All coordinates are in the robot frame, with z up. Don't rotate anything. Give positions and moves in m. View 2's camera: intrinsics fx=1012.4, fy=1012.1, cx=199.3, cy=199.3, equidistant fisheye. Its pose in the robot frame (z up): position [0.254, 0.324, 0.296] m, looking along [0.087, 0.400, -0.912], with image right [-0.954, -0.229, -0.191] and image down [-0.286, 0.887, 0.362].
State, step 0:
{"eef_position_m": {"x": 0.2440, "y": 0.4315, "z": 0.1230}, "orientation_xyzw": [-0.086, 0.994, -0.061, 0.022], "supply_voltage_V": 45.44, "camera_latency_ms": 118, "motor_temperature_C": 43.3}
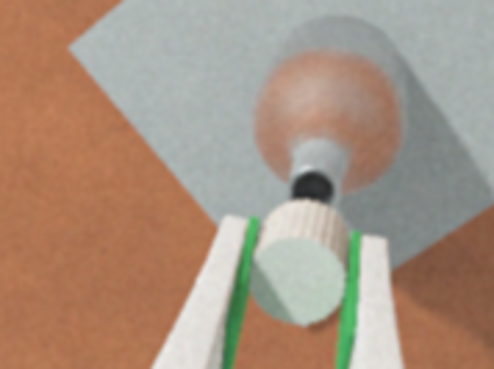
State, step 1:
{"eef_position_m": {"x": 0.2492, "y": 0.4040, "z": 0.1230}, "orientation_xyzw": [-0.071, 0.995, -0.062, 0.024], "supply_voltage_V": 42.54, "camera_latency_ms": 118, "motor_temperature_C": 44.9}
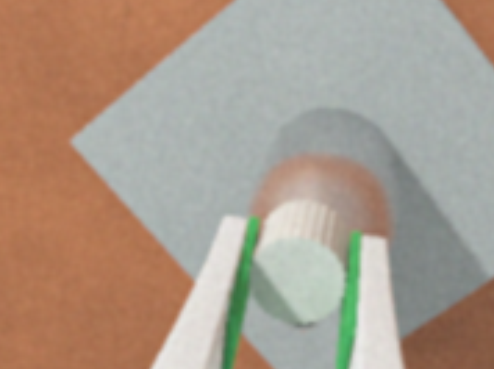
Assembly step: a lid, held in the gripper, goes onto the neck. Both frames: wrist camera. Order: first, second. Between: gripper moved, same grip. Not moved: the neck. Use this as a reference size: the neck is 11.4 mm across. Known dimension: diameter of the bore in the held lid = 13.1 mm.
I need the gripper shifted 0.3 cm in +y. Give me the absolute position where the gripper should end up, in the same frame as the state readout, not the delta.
{"x": 0.2492, "y": 0.4070, "z": 0.1230}
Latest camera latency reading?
118 ms
